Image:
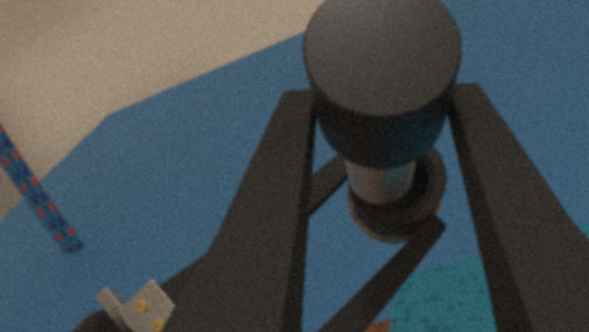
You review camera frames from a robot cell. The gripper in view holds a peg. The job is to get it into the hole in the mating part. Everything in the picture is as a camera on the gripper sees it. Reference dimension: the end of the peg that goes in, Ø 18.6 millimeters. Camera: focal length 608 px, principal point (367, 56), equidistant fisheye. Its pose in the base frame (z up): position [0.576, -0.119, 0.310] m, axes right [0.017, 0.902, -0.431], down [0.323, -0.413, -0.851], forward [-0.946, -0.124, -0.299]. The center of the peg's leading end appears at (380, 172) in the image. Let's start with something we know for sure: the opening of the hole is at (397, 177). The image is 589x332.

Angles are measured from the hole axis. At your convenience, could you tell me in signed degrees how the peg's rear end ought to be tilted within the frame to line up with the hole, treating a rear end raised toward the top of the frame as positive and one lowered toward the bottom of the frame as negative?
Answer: -4°
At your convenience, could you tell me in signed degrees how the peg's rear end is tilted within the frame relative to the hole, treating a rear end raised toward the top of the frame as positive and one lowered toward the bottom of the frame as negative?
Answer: +4°
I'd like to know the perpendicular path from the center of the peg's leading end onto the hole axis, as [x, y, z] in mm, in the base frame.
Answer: [0.0, 4.7, -2.1]
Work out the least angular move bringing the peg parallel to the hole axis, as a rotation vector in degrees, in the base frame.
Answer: [0, 3, -1]
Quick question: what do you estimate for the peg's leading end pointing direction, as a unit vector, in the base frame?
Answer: [-0.69, -0.29, -0.67]
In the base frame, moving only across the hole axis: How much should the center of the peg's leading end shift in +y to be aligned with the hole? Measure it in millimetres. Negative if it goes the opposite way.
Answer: 4.7
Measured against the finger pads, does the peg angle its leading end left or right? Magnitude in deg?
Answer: 0 degrees
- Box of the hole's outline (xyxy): [365, 146, 429, 208]
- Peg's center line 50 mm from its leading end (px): (381, 102)
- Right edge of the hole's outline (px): (429, 176)
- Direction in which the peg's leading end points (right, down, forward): [0.01, 0.47, 0.88]
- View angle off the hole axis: 13 degrees
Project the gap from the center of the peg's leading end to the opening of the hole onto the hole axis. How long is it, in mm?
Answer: Unclear when looking along the axis: about 0 to 13 mm. A look from the side would settle it.
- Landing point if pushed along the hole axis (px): (380, 177)
